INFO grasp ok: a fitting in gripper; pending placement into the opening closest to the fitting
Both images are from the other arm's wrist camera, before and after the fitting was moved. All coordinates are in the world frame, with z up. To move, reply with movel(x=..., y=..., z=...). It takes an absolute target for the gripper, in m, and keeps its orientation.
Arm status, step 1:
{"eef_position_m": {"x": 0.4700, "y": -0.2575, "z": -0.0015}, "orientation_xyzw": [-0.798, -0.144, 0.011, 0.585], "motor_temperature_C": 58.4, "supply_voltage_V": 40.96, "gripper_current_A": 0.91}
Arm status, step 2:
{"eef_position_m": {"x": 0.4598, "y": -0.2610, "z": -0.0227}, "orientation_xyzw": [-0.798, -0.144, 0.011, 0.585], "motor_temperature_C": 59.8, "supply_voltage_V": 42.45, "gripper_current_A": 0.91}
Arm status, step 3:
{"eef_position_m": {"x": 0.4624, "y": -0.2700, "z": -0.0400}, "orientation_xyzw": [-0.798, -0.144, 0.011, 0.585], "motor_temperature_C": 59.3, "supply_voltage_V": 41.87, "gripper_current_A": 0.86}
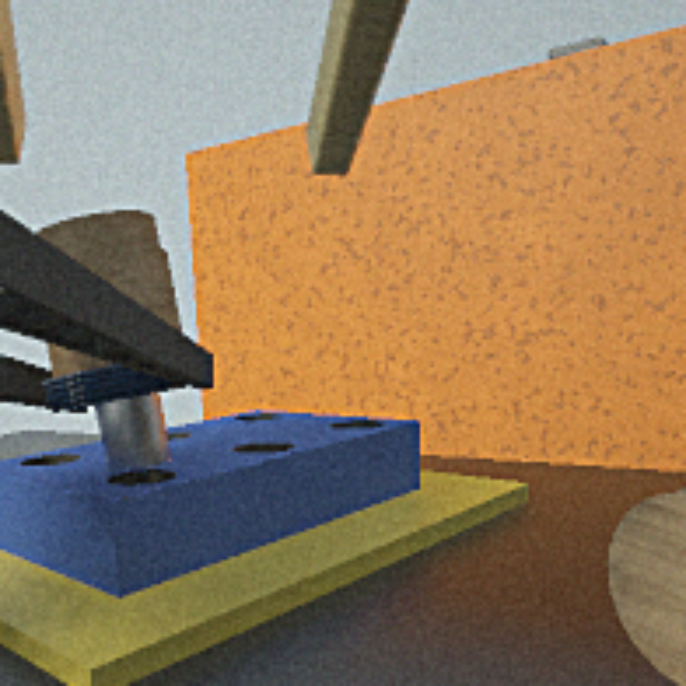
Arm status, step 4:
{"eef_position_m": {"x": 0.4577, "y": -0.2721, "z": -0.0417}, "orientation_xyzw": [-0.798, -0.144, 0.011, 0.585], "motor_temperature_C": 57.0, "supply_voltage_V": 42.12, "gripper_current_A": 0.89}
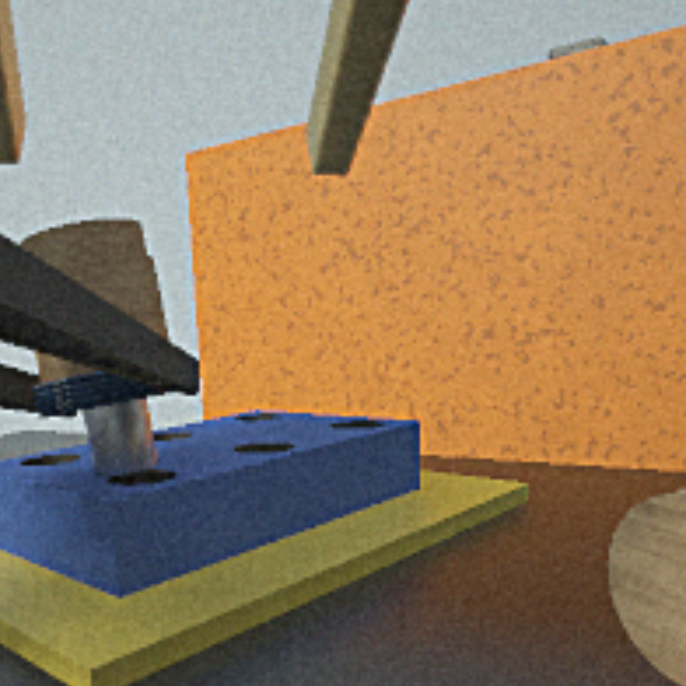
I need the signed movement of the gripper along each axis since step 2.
{"x": -0.0021, "y": -0.0111, "z": -0.0190}
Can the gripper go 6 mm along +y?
movel(x=0.4577, y=-0.2661, z=-0.0417)
